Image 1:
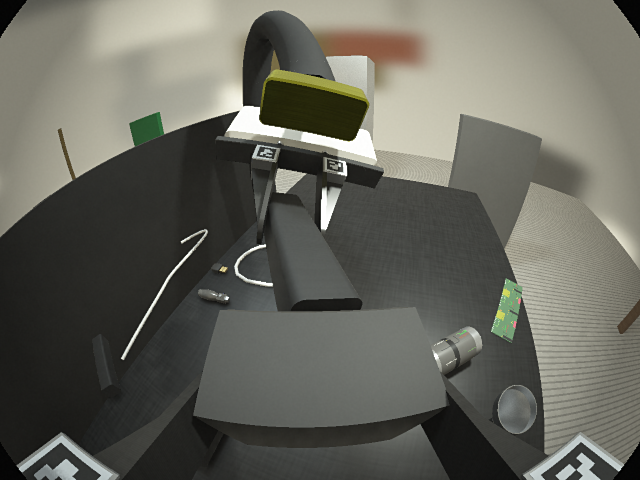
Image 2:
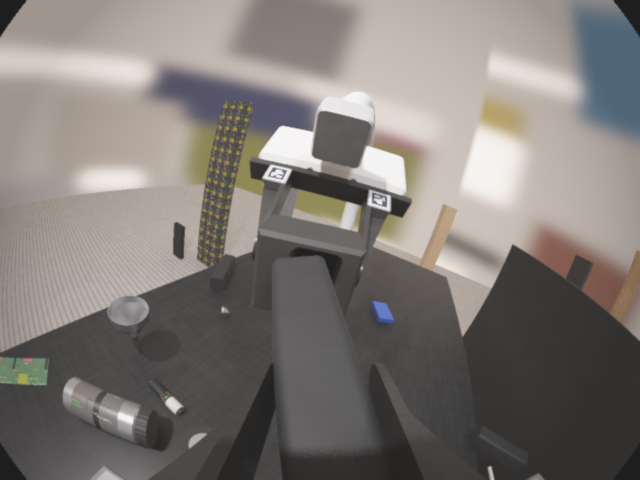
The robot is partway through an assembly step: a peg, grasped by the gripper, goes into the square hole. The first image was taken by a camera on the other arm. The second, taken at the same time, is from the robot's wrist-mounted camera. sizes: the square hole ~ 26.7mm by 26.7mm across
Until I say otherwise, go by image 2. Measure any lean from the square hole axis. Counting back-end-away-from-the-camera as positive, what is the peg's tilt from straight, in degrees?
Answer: 4.6 degrees

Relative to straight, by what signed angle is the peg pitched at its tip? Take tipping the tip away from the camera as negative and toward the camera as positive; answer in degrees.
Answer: +4.6°

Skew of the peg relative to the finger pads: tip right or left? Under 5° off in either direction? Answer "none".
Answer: Left

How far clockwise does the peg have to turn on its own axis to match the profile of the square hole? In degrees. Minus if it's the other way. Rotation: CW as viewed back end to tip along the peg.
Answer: 12.0

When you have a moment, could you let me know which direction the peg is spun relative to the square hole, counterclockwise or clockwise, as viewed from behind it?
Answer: Counterclockwise

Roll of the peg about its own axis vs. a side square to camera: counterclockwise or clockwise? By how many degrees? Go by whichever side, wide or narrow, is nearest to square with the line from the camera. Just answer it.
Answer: 4.6° clockwise
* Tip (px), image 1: [322, 325]
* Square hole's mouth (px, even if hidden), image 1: [304, 340]
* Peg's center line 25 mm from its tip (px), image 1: [306, 282]
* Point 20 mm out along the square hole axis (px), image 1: [304, 297]
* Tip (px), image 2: [299, 278]
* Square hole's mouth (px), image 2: [313, 275]
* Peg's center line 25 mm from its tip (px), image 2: [305, 313]
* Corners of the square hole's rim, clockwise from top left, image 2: [292, 247], [344, 258], [331, 300], [284, 290]
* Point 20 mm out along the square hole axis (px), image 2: [309, 296]
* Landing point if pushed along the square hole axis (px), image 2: [301, 272]
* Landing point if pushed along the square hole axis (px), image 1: [323, 340]
